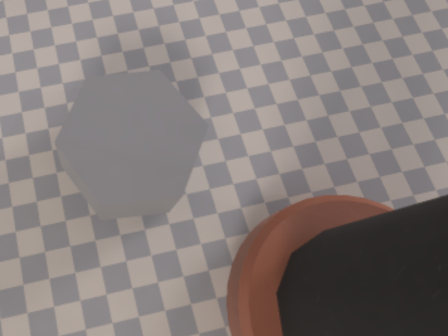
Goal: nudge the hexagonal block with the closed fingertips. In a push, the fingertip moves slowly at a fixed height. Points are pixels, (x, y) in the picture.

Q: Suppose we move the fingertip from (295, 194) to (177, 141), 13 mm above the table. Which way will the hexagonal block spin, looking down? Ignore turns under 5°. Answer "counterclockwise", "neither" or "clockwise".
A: counterclockwise
